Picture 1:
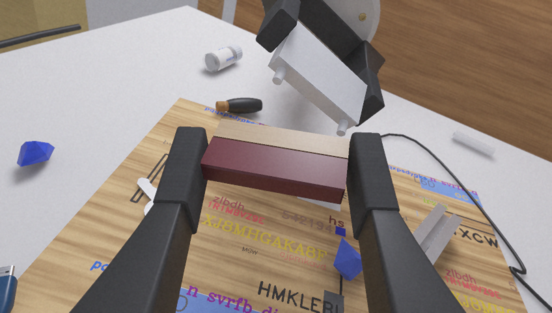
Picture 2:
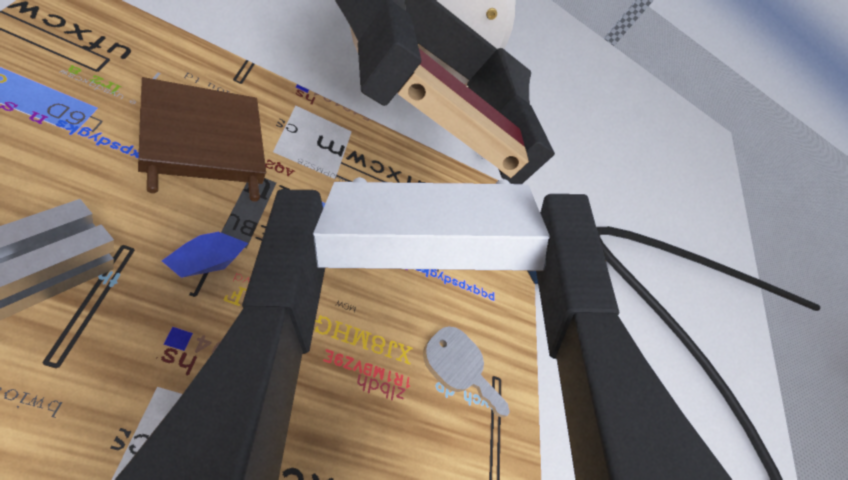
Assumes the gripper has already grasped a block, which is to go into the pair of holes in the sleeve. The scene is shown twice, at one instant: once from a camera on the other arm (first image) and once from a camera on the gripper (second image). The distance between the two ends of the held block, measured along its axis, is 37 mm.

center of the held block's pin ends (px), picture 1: [310, 109]
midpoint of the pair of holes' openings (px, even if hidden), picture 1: [283, 136]
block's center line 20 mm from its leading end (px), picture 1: [320, 80]
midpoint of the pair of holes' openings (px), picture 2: [466, 129]
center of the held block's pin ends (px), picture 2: [431, 184]
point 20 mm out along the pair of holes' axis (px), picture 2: [468, 161]
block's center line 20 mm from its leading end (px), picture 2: [431, 217]
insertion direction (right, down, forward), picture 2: [0.02, -0.64, 0.76]
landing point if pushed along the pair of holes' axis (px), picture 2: [432, 135]
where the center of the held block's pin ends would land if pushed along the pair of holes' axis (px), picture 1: [300, 155]

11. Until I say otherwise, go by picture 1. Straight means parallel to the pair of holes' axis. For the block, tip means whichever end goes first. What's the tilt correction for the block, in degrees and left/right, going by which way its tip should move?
5° right

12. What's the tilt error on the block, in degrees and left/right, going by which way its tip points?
5° left

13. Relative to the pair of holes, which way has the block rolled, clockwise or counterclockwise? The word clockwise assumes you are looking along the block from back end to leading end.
counterclockwise

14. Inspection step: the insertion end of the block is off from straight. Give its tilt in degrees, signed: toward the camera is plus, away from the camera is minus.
-9°

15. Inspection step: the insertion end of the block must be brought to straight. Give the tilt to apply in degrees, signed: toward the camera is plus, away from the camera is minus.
9°

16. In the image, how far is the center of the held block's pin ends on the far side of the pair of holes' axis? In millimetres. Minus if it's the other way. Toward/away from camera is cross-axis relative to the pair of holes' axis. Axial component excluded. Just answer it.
8.0

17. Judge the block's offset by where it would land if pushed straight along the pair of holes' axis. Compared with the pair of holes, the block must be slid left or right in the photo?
Left

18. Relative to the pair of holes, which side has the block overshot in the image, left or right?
Right

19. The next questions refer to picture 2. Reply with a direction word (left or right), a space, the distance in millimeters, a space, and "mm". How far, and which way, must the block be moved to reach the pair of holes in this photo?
right 11.3 mm
